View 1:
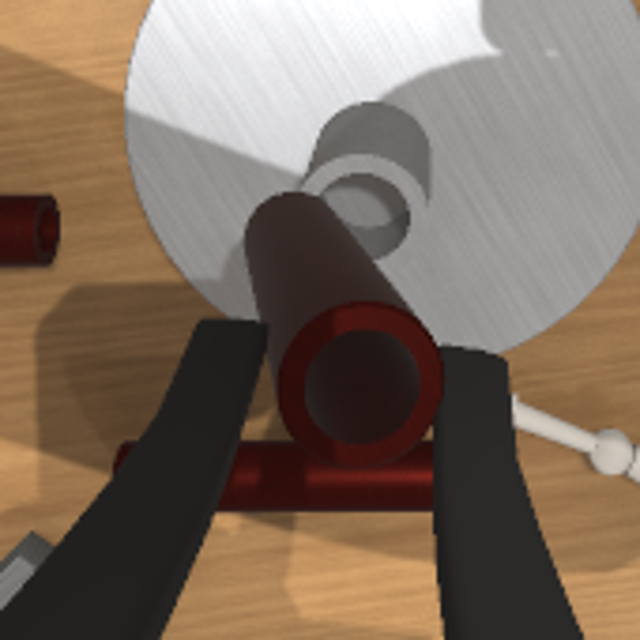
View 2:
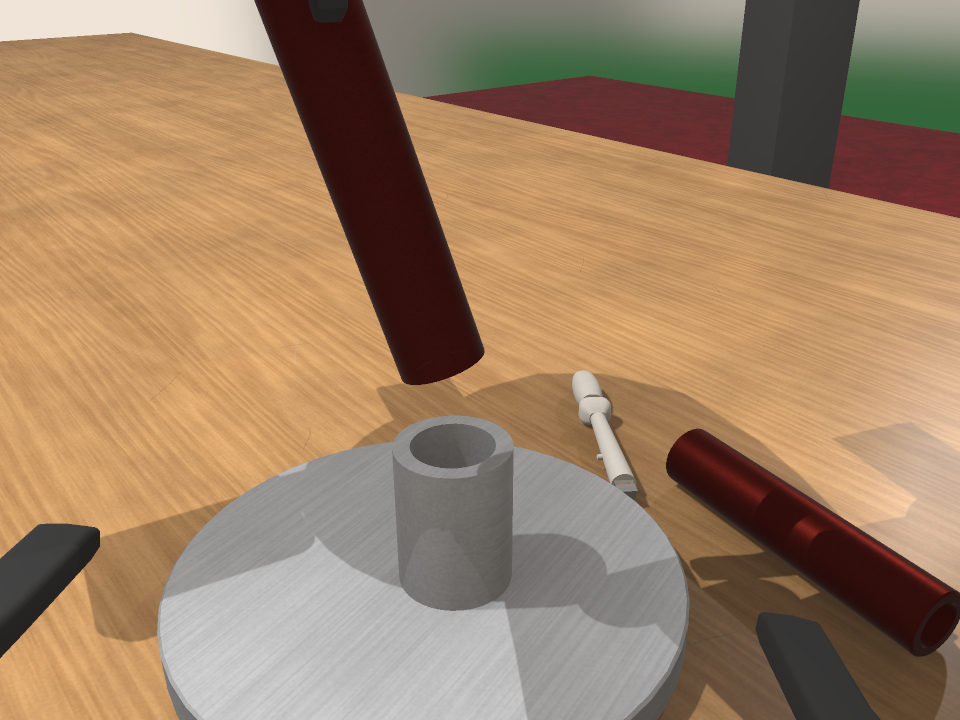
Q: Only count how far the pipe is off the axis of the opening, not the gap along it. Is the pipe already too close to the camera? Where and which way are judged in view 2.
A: Yes
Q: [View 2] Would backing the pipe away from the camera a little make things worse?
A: No
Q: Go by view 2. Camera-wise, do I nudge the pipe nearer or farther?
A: farther
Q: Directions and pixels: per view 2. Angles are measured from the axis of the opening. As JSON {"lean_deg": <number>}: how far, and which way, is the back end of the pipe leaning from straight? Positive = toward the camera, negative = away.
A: {"lean_deg": -6}
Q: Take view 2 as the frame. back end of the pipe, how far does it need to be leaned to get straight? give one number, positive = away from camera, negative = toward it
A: -6°
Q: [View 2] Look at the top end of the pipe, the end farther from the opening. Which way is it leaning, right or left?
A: Left
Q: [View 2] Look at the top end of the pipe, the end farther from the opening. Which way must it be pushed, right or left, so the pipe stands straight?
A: Right
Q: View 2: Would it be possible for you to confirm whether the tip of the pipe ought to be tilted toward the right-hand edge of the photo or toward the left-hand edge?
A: It ought to be tilted toward the left-hand edge.
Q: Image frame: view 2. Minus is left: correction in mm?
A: 1 mm
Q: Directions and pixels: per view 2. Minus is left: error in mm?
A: -1 mm
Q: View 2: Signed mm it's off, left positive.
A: 1 mm
